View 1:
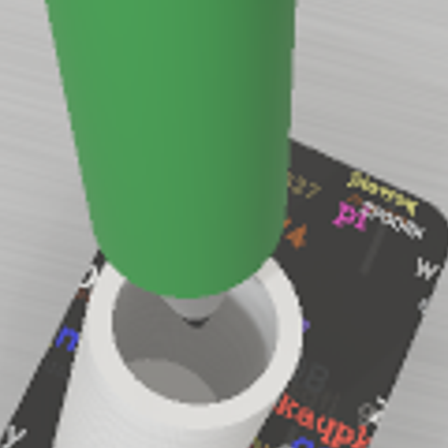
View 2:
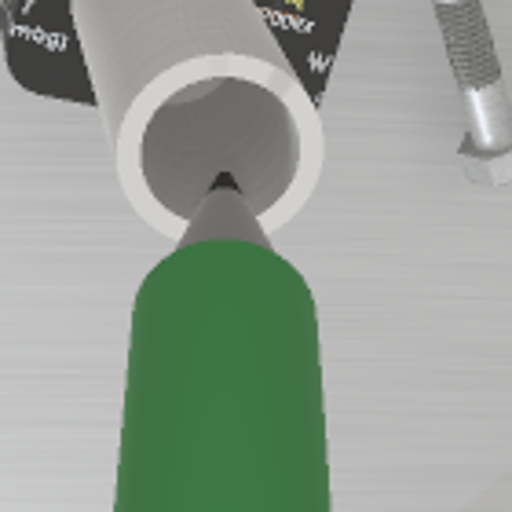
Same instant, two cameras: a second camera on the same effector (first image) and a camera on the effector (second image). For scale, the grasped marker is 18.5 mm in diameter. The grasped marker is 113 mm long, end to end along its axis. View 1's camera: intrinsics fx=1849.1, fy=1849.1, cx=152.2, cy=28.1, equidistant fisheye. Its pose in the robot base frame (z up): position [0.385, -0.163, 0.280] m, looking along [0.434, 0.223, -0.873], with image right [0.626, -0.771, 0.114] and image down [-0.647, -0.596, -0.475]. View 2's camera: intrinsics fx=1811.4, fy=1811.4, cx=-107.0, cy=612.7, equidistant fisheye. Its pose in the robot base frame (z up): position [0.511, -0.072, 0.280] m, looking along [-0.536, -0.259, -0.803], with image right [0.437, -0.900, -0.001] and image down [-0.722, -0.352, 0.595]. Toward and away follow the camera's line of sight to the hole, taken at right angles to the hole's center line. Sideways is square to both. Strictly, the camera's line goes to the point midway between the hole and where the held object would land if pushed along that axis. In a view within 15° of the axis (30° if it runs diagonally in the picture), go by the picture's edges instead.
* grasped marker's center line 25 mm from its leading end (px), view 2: (224, 280)

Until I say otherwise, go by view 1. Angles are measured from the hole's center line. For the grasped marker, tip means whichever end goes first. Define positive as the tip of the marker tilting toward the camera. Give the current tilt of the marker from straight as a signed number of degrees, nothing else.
-4
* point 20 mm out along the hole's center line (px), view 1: (221, 260)
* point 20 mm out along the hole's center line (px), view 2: (250, 222)
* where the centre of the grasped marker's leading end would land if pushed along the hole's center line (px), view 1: (191, 334)
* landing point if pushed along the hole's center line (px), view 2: (218, 162)
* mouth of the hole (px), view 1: (195, 324)

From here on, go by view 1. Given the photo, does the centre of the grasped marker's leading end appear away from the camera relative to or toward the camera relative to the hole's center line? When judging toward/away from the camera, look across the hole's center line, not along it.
toward

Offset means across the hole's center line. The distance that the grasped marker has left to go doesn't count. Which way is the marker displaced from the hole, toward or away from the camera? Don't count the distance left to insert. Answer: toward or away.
toward
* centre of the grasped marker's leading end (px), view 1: (196, 320)
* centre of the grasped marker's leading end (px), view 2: (224, 178)
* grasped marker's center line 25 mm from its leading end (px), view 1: (190, 238)

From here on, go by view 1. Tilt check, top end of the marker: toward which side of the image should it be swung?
Right

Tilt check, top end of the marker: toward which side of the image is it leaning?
Left
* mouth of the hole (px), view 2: (220, 152)

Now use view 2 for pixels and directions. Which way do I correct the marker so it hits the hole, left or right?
right

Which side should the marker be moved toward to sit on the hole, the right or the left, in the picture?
right
